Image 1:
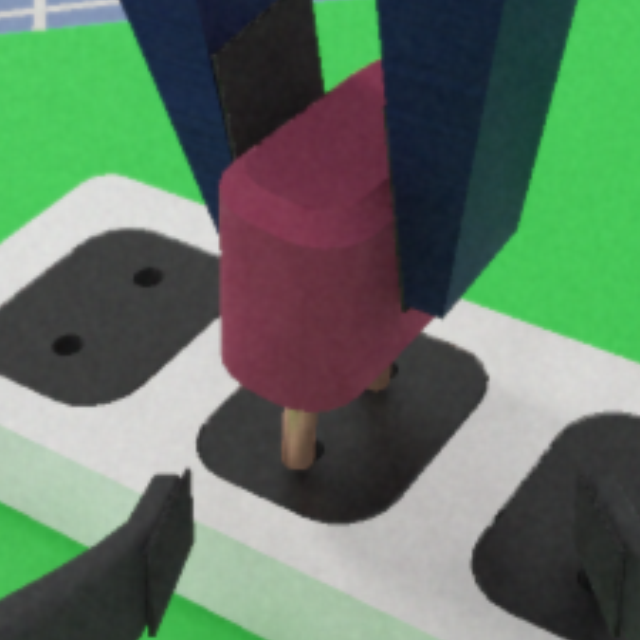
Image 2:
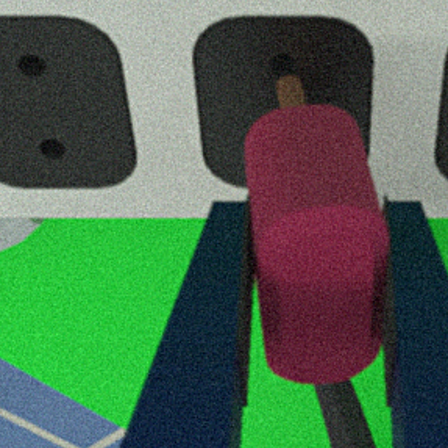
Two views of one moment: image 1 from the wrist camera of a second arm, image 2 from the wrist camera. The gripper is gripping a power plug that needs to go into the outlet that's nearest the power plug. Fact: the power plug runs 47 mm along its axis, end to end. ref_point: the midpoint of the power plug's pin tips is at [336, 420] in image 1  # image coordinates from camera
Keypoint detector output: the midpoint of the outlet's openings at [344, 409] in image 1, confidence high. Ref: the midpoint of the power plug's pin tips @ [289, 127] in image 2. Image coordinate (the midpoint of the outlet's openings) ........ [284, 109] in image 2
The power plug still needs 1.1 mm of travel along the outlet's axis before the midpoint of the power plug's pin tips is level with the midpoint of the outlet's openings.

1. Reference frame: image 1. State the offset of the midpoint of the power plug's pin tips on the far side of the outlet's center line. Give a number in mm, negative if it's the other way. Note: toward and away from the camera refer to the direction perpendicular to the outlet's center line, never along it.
-3.2
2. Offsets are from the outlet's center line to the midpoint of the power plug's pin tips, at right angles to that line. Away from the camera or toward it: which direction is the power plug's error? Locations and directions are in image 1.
Toward the camera.
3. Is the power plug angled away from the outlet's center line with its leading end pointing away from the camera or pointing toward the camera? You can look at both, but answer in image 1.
Away
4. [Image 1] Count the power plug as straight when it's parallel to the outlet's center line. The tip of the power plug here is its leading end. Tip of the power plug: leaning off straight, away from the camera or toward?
Away
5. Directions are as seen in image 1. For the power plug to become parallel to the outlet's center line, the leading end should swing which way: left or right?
Right
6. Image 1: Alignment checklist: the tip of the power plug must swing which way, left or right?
right
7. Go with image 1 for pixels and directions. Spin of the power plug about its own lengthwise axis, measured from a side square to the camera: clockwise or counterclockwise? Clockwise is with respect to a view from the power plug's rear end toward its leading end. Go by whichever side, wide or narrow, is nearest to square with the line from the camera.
Clockwise
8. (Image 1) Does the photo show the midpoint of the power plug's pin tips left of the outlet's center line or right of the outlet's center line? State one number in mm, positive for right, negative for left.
-1.3
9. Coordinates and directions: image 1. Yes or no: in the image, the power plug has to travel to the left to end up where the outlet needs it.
No
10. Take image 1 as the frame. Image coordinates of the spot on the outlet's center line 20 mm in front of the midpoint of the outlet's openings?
[335, 296]
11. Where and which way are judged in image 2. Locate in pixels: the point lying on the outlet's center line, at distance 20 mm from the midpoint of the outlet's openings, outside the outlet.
[281, 183]
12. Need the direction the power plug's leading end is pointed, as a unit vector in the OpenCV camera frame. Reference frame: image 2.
[-0.14, -0.66, 0.74]
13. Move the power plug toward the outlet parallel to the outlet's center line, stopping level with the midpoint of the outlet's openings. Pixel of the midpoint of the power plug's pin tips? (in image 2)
[290, 123]
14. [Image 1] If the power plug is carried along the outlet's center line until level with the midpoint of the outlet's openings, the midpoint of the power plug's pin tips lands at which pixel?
[337, 425]
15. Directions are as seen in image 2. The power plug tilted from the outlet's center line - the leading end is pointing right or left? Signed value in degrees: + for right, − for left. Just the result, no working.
-8
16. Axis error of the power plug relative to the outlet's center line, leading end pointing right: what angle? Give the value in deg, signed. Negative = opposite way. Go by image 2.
-8
